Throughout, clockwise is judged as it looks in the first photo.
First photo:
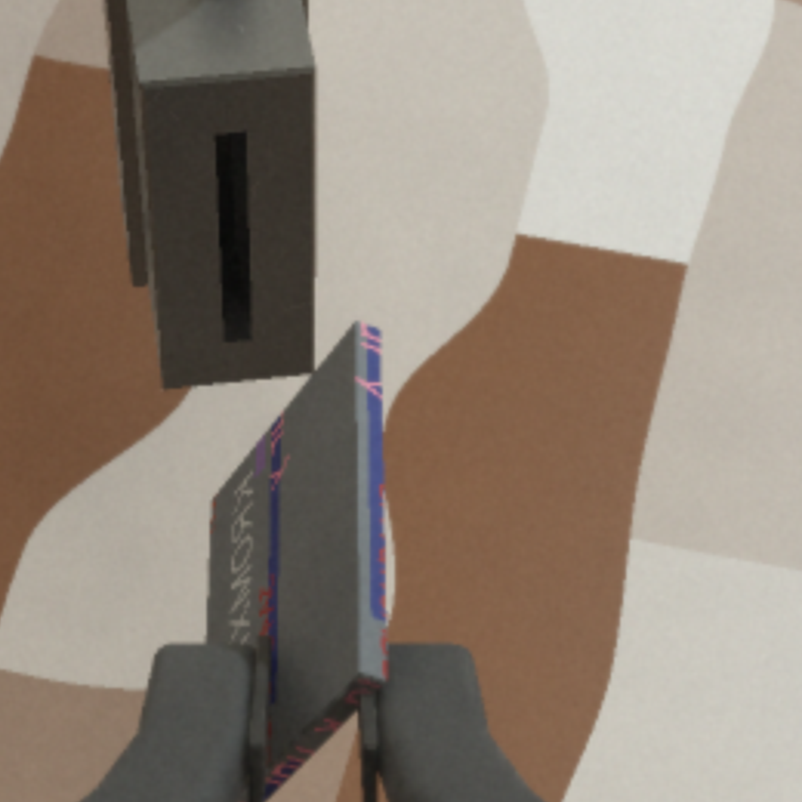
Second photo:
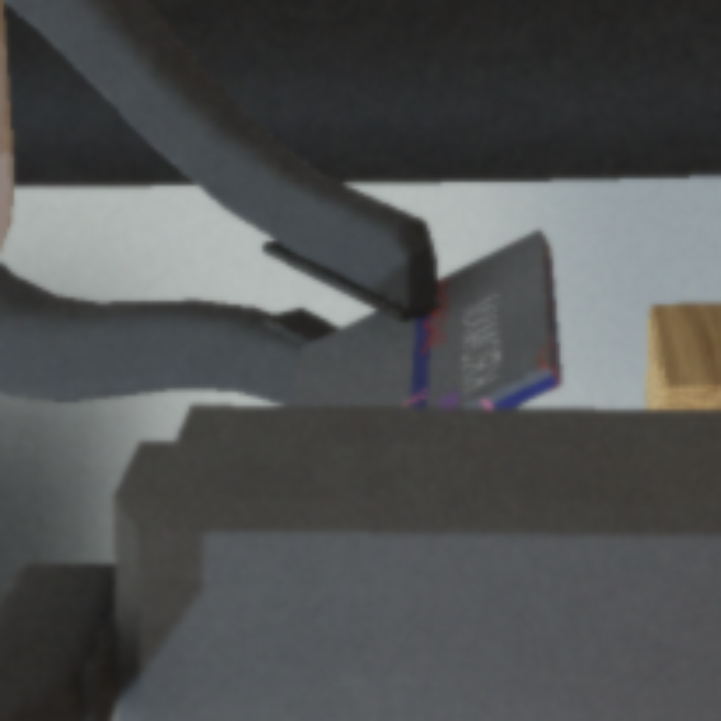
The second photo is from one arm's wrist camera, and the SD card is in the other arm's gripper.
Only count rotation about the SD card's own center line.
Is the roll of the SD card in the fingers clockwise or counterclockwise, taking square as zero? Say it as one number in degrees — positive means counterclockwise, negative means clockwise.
-28
